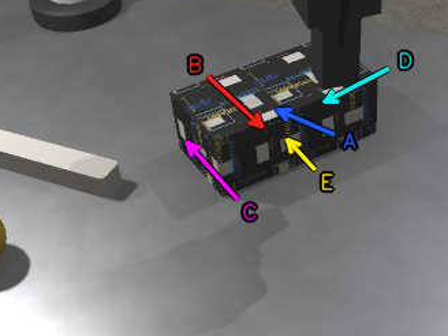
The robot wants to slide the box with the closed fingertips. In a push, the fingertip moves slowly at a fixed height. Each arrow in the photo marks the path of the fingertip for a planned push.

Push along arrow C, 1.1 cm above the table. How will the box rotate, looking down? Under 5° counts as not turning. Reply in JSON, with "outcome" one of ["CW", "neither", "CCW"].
{"outcome": "CW"}
